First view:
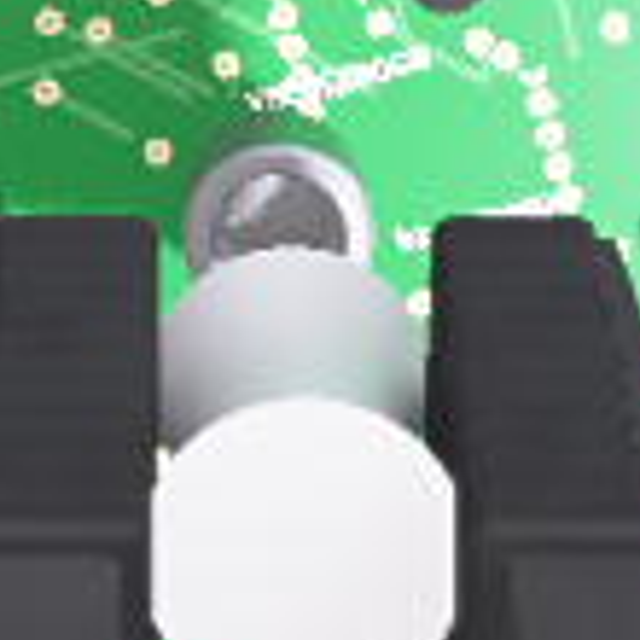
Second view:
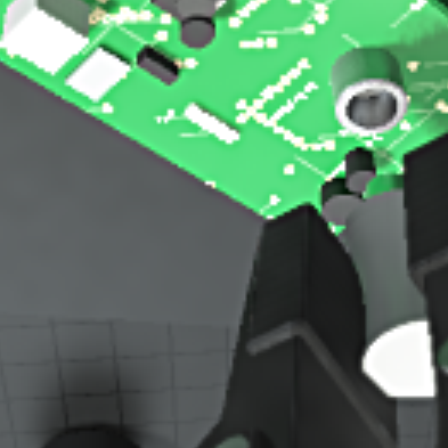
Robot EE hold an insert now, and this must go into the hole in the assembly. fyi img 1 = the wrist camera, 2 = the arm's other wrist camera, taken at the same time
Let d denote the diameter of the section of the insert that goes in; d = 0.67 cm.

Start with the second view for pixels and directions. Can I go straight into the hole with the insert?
Yes. It's lined up and straight, so guide it straight in.
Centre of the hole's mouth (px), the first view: (278, 240)
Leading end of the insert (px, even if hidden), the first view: (286, 337)
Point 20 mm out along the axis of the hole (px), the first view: (288, 355)
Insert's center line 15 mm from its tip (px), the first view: (294, 439)
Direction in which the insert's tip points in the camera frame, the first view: [0.00, -0.19, 0.98]
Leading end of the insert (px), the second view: (388, 189)
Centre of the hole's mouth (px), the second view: (372, 109)
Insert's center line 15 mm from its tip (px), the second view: (404, 270)
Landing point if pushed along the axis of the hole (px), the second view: (372, 109)
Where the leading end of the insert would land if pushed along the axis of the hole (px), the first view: (278, 240)

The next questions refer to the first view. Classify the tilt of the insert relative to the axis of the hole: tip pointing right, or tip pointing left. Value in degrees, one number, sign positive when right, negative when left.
0

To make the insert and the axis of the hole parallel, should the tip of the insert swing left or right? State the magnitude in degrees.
0°
